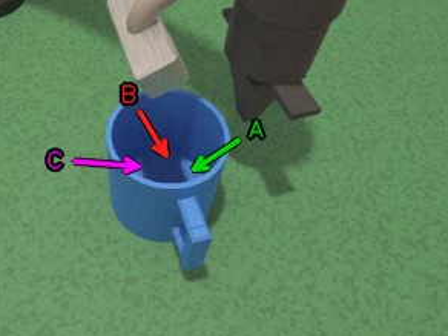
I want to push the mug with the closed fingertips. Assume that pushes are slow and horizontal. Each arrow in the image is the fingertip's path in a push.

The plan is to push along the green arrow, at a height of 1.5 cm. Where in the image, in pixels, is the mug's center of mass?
(165, 177)

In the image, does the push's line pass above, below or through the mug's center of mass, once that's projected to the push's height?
Through it

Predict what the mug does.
It slides along with almost no turn.
